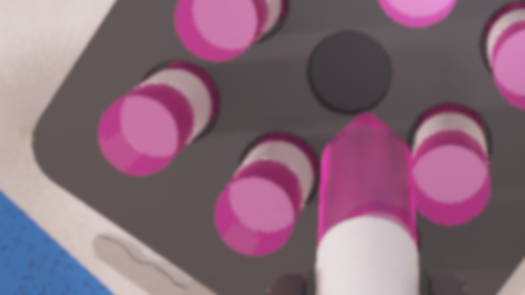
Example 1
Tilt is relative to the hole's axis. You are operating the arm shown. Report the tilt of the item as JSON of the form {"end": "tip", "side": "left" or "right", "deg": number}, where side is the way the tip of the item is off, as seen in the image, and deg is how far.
{"end": "tip", "side": "left", "deg": 3}
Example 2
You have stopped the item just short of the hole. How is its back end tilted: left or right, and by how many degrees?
Right, 3°
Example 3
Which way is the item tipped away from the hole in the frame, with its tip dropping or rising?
rising
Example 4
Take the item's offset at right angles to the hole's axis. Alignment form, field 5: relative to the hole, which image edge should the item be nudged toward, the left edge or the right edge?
Left edge
